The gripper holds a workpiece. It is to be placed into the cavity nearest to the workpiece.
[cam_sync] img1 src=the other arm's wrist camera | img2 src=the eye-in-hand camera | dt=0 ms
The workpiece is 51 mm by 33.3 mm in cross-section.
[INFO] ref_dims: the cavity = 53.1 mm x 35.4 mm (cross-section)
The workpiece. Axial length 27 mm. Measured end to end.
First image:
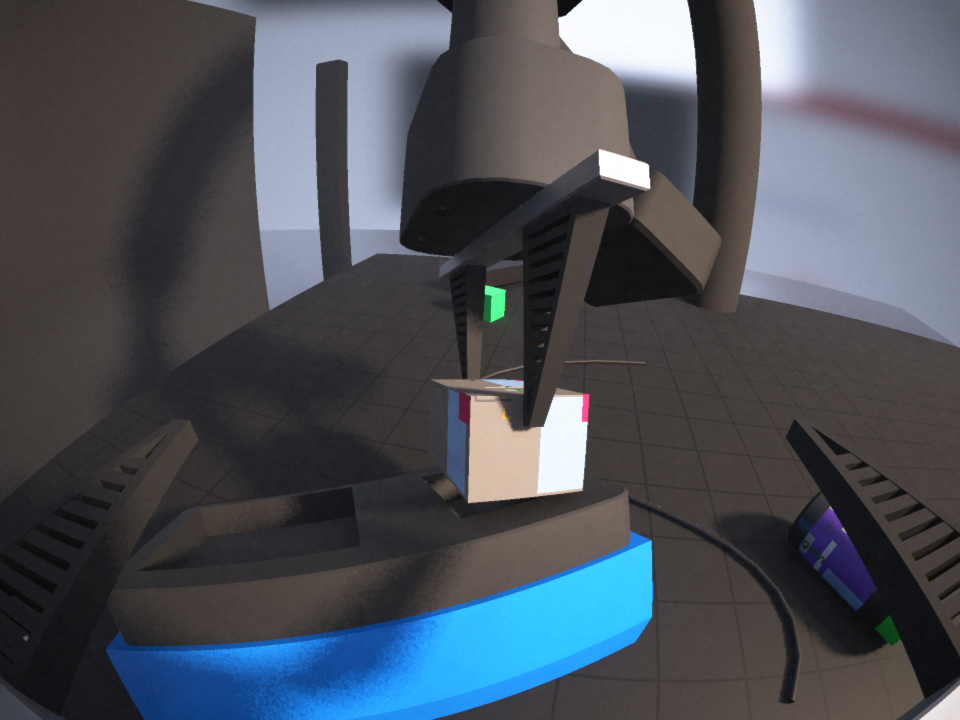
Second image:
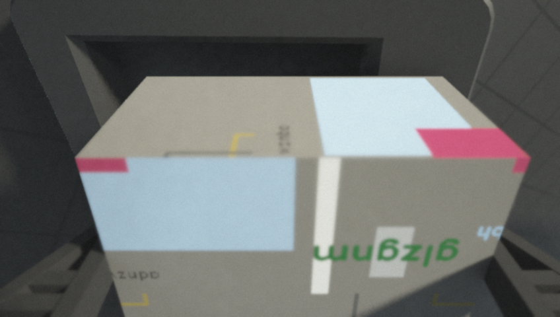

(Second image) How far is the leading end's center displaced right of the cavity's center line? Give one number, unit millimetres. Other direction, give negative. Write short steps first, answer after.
Leading end at [293, 159], cavity at [230, 128]
Gap along the axis ≈ 7.2 mm
Pushed straight in, it lands at [295, 137]
Its miss has a component of 65.1 px right
Scale that way ≈ 4.81 px/mm
Offset = 65.1 / 4.81 = 13.5 mm
=> 13.5
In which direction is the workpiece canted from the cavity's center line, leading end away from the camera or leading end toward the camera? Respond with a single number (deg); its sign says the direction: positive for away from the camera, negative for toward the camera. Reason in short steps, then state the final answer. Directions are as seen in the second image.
If it were straight, the workpiece would be seen about 40° from end-on
It's seen about 31° from end-on
Its back end leans 40 - 31 = 9° toward the camera, so its leading end points away from the camera
=> 9
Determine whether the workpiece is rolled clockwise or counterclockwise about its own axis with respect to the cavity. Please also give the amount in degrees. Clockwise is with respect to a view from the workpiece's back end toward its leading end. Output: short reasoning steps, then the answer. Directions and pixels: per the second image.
Across its leading end, its midline runs from [161, 159] to [424, 159]
Matched to the cavity, that would run from [162, 161] to [424, 157]
So it's rolled about 1° clockwise
=> clockwise, 1°
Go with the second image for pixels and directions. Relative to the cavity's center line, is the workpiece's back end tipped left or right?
right
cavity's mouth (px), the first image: [490, 482]
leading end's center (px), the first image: [495, 471]
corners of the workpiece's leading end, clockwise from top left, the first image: [429, 453], [514, 450], [582, 490], [468, 502]
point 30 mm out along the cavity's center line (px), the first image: [478, 398]
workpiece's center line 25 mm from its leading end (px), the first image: [498, 393]
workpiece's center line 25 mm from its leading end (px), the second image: [298, 252]
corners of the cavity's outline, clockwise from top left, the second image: [79, 45], [370, 48], [352, 194], [131, 184]
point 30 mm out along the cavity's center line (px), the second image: [193, 244]
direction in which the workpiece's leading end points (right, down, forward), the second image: [0.00, -0.51, 0.86]
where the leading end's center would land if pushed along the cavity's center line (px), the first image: [498, 492]
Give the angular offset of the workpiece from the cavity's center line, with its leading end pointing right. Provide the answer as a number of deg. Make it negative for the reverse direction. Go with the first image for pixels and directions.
-10
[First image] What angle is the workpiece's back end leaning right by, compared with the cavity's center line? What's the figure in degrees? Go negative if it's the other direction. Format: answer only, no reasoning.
10
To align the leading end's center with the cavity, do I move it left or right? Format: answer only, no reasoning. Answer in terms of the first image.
left
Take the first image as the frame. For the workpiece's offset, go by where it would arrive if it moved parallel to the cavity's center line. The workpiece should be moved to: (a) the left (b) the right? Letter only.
a
